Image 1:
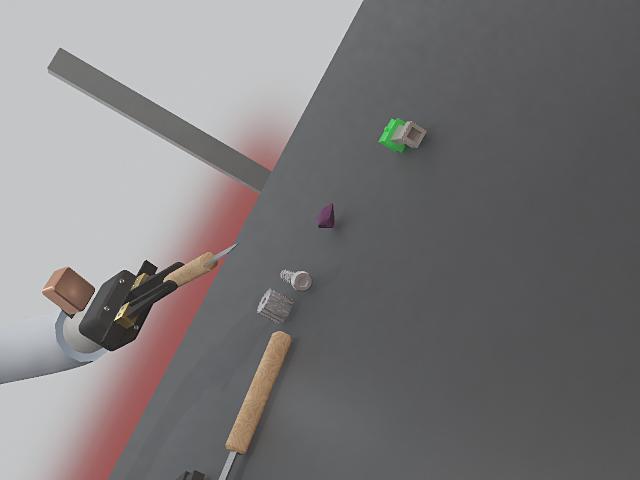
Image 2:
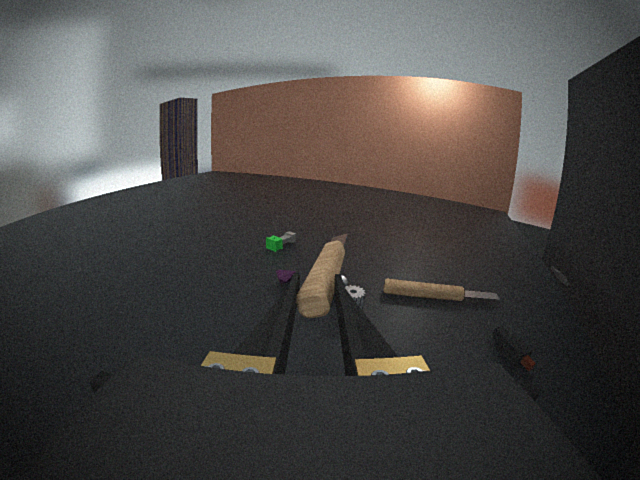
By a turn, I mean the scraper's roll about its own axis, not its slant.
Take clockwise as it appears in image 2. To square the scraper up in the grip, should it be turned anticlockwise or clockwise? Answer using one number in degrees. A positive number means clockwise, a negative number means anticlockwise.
19
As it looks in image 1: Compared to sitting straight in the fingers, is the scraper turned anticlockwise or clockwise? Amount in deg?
19 degrees clockwise
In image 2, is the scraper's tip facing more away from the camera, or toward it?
Away
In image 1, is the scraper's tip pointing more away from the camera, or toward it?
Toward
